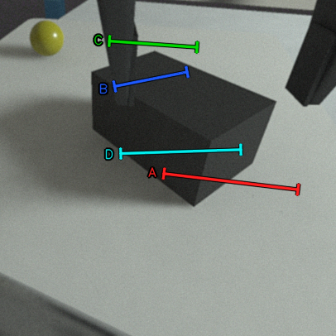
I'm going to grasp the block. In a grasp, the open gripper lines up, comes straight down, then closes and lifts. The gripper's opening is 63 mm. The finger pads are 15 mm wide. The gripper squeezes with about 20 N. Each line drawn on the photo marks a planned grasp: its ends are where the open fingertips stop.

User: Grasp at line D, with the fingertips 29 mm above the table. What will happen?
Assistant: A finger hits the block on the way in.
